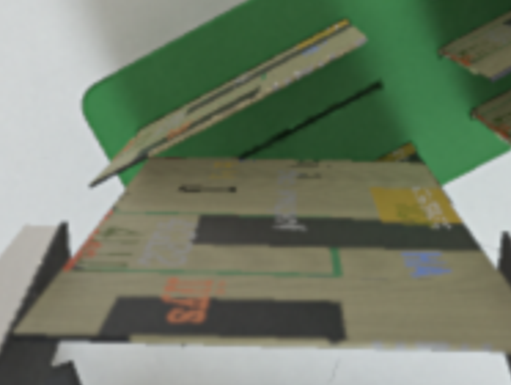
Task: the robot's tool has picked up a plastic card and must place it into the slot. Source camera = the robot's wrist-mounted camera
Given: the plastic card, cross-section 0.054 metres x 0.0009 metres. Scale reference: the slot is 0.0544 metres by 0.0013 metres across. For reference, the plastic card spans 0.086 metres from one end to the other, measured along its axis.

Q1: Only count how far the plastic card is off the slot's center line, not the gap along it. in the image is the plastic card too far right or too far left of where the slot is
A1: too far right

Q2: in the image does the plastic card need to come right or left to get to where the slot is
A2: left

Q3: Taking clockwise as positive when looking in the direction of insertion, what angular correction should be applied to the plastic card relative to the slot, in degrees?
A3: -30°
